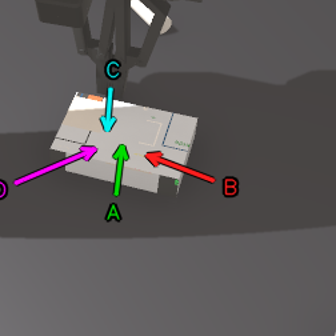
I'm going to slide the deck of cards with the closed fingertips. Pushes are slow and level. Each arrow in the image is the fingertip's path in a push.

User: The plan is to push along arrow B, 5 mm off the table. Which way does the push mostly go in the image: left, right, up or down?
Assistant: left

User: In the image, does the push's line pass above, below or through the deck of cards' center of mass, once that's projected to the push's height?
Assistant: Through it

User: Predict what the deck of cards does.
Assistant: It slides along with almost no turn.
